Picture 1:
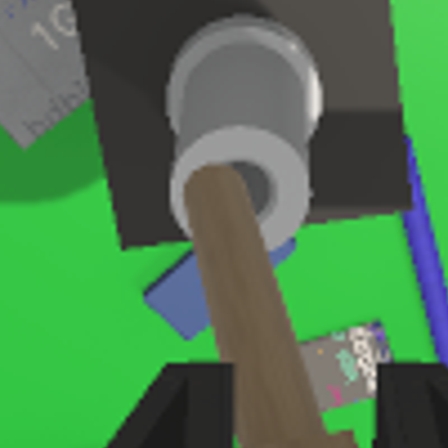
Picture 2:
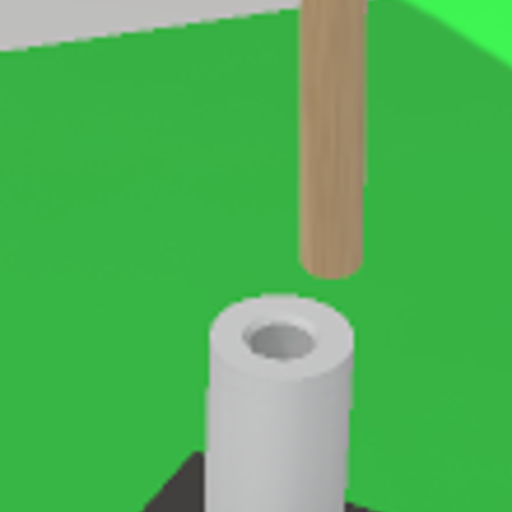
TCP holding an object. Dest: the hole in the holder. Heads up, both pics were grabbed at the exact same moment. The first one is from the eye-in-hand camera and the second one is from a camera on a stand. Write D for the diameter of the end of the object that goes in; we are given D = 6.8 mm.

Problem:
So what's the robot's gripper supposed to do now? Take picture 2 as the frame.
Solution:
Swing the object's rear end 2° right and 7° away from the camera, pivoting on its leading end. Shift the object 4.9 mm left. Then slide it straight in.
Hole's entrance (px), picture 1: (240, 193)
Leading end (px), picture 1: (214, 194)
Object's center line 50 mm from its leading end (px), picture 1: (272, 401)
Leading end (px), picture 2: (331, 257)
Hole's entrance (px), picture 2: (282, 336)
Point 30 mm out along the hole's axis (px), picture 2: (292, 109)
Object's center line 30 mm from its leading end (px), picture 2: (333, 45)
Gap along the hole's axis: 11.1 mm
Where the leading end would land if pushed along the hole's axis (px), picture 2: (327, 339)
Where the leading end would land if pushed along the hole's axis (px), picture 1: (217, 157)

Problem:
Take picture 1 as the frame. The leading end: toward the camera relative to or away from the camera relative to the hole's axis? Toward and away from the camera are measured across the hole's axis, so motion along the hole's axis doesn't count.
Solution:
Toward

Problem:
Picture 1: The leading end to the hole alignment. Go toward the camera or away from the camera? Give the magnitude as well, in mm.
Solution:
Away, 4.1 mm
